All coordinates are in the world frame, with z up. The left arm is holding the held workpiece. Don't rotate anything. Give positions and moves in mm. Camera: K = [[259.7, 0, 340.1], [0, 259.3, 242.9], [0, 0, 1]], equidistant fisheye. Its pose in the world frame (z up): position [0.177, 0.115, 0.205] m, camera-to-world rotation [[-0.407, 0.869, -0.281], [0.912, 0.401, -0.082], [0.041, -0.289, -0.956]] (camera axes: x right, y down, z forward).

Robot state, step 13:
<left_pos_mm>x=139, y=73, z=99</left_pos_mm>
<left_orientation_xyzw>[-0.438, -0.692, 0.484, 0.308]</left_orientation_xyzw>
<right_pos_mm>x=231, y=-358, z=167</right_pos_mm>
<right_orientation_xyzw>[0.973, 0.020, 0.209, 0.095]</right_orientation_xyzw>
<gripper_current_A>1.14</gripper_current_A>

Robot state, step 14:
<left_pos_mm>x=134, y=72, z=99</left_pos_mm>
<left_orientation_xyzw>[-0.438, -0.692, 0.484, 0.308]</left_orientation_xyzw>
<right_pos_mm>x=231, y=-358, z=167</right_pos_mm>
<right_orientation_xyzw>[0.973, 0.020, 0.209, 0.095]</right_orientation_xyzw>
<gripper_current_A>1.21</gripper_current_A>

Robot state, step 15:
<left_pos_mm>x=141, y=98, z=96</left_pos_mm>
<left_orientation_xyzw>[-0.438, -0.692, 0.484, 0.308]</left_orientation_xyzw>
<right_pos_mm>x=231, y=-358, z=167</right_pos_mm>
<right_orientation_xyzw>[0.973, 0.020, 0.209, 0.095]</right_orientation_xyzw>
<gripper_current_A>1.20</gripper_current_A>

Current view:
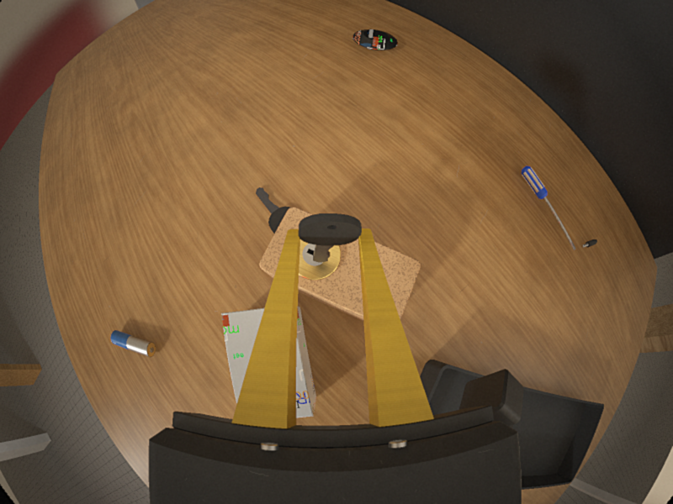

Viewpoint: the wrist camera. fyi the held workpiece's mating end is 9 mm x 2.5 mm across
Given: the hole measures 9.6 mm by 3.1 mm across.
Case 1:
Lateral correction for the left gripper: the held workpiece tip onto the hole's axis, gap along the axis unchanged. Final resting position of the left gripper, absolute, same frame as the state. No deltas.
x=137, y=92, z=96
